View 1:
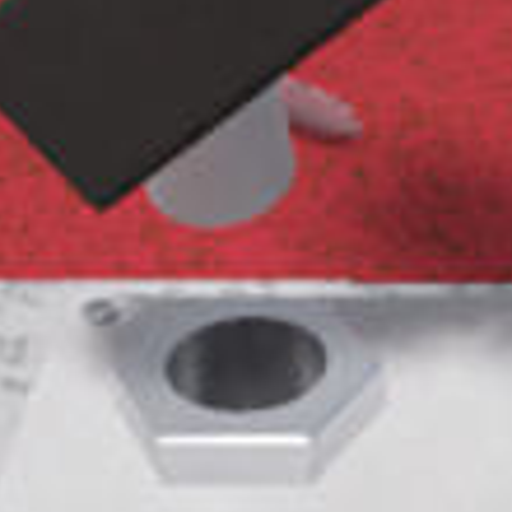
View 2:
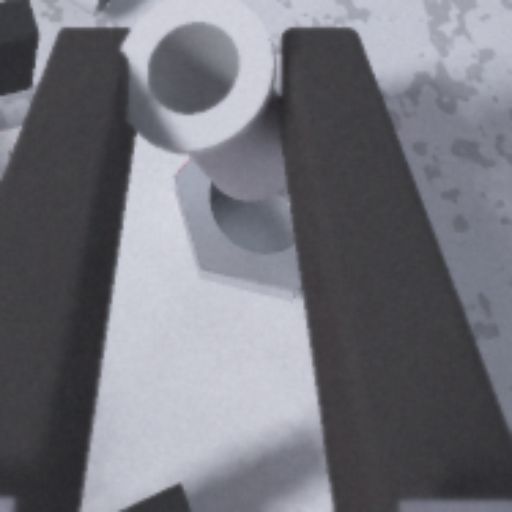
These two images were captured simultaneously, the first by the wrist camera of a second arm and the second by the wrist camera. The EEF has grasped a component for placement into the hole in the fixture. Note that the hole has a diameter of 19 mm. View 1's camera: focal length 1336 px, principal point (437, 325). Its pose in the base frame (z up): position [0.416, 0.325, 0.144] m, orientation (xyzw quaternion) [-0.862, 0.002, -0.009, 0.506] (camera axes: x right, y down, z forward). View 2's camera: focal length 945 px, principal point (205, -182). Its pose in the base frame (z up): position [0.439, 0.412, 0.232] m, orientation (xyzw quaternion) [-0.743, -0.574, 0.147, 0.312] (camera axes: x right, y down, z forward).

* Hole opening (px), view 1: (246, 362)
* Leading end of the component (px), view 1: (221, 172)
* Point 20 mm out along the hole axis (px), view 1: (234, 215)
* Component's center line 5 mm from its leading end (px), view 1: (211, 137)
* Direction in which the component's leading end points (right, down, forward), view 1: [0.05, 0.61, 0.79]
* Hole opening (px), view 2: (263, 196)
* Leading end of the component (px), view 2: (251, 148)
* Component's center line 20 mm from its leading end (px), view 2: (219, 103)
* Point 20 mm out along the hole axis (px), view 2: (274, 159)
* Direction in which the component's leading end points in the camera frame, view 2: [0.26, 0.58, 0.77]
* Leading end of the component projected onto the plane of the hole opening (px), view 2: (239, 201)
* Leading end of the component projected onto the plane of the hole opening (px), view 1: (239, 384)
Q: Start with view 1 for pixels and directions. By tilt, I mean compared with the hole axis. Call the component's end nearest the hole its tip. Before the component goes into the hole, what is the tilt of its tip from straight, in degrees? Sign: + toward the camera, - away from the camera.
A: -16°
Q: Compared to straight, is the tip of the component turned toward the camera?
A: No
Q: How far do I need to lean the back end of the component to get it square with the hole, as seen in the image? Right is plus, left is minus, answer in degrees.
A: 7°
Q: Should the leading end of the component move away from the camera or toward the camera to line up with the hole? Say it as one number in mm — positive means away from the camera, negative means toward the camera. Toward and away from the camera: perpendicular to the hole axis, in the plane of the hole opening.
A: +4.2
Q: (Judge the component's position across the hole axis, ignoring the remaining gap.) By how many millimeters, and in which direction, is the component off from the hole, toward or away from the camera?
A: 4.2 mm toward the camera
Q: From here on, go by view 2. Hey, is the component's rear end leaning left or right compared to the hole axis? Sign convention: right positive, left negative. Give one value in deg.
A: -16
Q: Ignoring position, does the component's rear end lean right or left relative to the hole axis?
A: Left
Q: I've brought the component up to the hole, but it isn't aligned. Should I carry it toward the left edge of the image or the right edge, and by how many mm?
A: The right edge, 3.8 mm
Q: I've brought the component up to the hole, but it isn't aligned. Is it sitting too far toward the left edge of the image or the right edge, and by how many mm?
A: The left edge, 3.8 mm
